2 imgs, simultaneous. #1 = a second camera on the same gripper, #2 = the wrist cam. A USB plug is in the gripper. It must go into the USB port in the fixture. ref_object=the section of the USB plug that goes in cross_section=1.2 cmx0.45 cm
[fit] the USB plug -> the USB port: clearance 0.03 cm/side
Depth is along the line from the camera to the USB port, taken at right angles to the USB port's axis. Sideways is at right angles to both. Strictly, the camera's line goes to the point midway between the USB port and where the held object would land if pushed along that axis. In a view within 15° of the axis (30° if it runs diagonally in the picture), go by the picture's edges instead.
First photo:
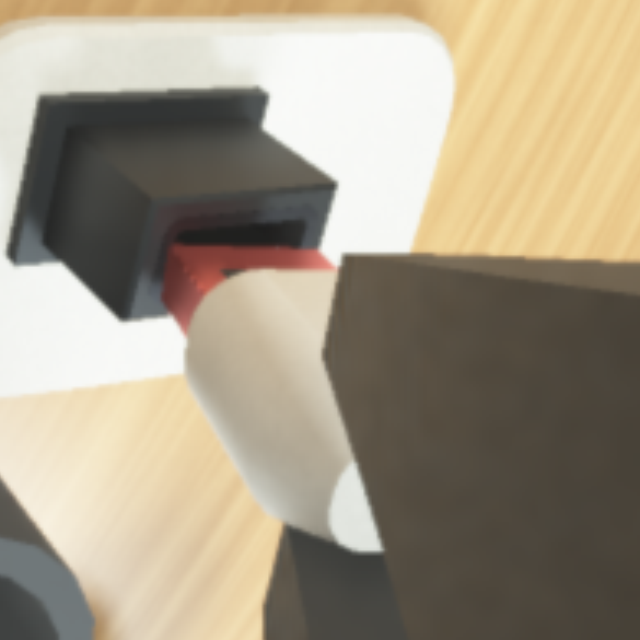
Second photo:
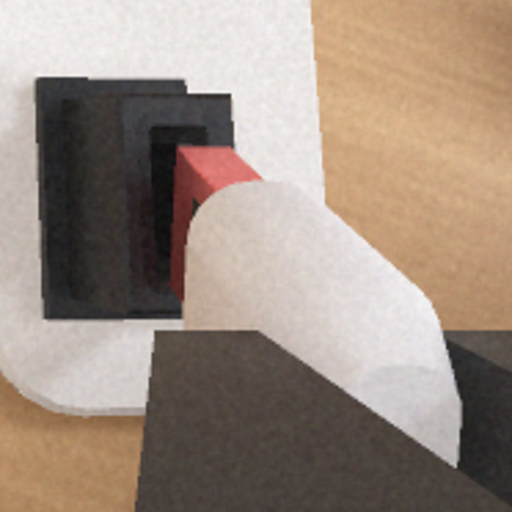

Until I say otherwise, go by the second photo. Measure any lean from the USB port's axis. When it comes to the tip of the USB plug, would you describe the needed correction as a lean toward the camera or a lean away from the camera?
Toward
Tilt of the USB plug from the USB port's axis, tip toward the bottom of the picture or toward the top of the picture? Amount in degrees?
20° up
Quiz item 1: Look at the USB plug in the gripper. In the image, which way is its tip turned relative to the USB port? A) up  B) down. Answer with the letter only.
A
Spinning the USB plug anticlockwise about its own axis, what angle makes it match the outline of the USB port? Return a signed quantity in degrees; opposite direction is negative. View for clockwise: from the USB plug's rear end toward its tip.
-1
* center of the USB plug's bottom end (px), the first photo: (241, 274)
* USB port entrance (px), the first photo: (236, 254)
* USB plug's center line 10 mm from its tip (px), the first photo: (284, 328)
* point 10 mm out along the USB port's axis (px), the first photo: (315, 320)
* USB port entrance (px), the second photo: (181, 202)
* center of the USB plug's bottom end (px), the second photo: (199, 217)
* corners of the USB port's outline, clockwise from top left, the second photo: (148, 124), (206, 125), (215, 281), (156, 281)
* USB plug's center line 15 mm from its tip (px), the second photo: (270, 300)
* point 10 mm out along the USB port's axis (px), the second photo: (241, 207)
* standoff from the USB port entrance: 0.0023 m
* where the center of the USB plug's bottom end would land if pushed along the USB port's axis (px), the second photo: (187, 215)
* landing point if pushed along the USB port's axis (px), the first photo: (224, 260)
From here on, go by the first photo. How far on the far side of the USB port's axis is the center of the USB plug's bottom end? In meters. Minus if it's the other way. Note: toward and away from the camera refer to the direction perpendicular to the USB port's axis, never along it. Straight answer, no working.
-0.0007
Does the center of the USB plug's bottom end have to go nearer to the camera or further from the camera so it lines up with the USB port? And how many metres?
0.0007 m further
